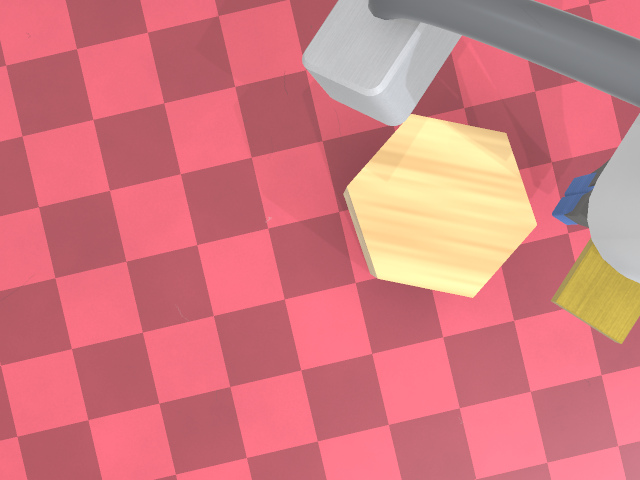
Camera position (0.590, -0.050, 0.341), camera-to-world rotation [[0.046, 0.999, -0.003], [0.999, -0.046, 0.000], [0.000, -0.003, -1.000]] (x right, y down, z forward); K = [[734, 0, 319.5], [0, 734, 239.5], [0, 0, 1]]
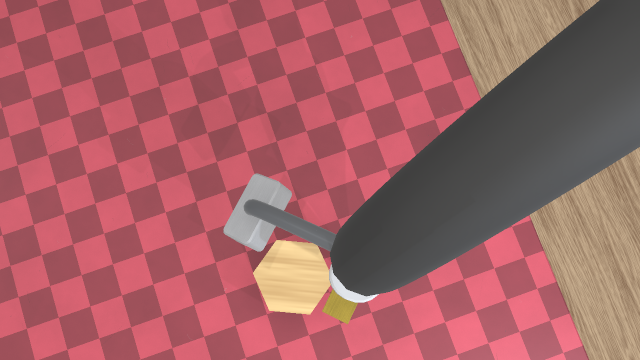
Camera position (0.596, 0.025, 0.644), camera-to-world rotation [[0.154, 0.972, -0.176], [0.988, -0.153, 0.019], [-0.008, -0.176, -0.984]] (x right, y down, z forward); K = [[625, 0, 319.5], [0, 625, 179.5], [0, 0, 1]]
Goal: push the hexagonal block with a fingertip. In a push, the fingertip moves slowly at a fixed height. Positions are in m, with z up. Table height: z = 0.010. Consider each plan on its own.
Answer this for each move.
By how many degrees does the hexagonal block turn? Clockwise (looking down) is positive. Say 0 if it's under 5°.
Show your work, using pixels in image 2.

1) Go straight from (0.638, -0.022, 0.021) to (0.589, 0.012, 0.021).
Center of mass: (294, 277)
Path: (283, 343) to (310, 286)
Looking along the push, its line passes 0.018 m right of the center of mass.
Pushing on the right turns it counterclockwise.
Answer: -32

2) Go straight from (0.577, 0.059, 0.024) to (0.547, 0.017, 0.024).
Center of mass: (294, 277)
Path: (355, 267) to (308, 244)
Looking along the push, its line passes 0.036 m right of the center of mass.
Pushing on the right turns it counterclockwise.
Answer: -26

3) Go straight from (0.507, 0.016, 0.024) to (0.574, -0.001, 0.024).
Center of mass: (294, 277)
Path: (301, 203) to (295, 273)
The line of the push goes through the center of mass.
That leaves almost no lever to turn it.
Answer: 0

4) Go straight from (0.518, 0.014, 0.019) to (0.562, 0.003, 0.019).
Center of mass: (294, 277)
Path: (301, 215) to (297, 261)
Looking along the push, its line passes 0.001 m left of the center of mass.
That leaves almost no lever to turn it.
Answer: 0
